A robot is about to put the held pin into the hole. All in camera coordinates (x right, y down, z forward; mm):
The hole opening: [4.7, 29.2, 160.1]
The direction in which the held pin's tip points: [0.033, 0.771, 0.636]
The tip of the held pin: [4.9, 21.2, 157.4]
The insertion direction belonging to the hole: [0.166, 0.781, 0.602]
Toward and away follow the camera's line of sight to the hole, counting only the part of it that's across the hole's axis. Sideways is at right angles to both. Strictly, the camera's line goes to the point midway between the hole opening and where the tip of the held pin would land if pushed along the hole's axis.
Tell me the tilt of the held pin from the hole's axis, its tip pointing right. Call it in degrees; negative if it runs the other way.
-7
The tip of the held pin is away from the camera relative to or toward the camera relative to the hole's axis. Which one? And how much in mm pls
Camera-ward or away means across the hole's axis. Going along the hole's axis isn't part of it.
away, 2.5 mm
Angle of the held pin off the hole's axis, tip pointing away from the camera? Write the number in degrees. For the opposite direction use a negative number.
+3
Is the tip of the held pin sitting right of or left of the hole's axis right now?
right
